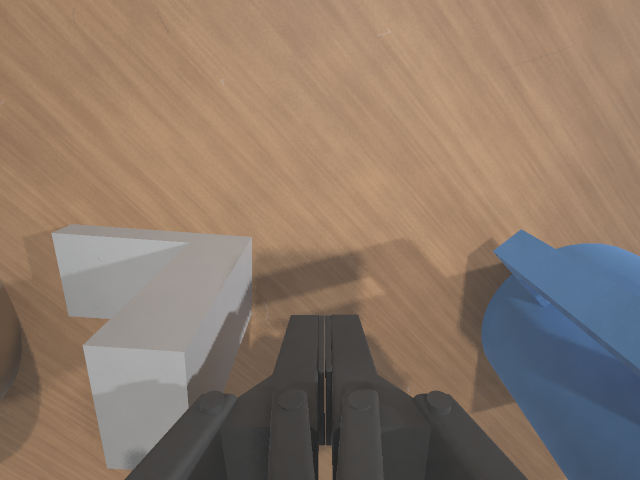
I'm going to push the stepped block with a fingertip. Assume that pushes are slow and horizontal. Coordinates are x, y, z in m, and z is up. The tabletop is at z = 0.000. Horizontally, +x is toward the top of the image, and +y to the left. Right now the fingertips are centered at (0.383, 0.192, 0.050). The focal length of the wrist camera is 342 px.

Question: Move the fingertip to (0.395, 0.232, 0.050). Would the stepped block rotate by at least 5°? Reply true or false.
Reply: true
